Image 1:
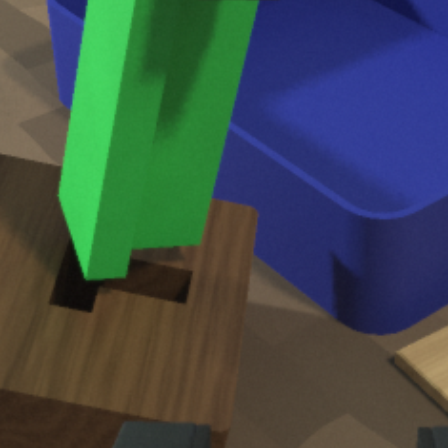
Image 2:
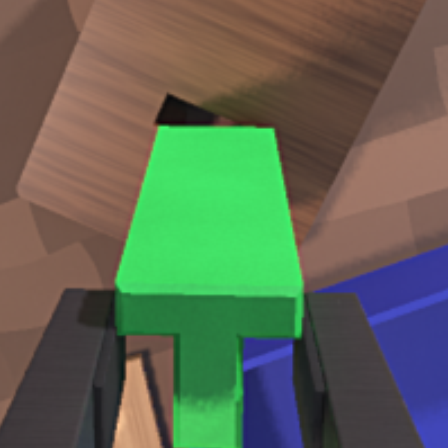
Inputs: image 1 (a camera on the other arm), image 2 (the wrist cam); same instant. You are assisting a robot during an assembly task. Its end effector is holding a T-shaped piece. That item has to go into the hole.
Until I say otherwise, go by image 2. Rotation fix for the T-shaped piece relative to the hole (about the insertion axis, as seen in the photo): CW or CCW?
CW

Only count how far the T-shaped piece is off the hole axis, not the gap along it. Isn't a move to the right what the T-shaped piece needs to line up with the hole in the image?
No

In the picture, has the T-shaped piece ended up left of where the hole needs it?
No

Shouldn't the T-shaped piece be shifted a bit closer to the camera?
Yes
